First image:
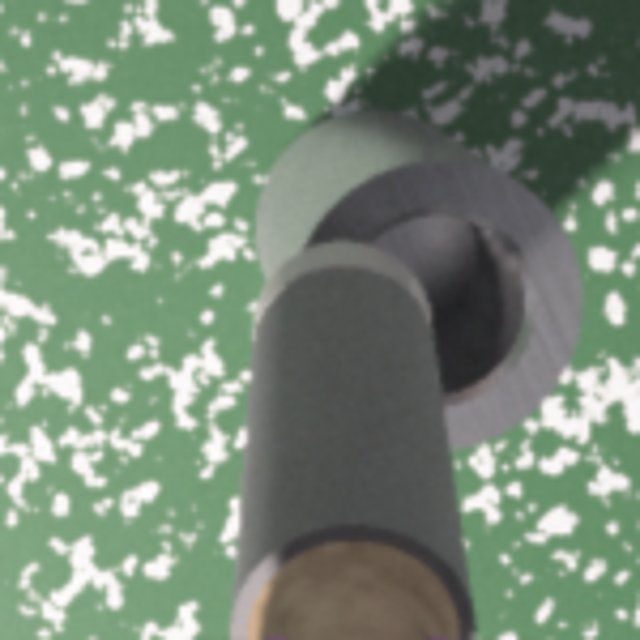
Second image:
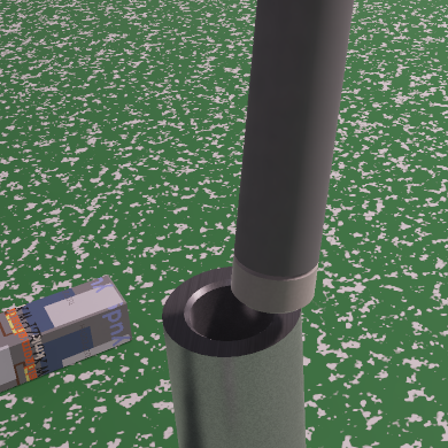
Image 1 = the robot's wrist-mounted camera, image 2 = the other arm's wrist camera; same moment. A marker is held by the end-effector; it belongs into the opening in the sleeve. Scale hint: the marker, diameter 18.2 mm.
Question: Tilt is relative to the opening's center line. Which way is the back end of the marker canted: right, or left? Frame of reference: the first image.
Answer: It's canted left.
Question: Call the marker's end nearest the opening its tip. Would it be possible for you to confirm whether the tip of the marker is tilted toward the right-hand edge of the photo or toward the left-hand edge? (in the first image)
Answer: It is tilted toward the right-hand edge.
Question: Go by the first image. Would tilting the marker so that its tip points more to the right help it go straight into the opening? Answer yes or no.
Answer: no
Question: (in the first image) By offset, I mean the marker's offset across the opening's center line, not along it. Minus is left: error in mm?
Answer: -10.8 mm
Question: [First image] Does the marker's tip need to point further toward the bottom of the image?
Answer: Yes
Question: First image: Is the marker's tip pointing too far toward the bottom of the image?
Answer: No
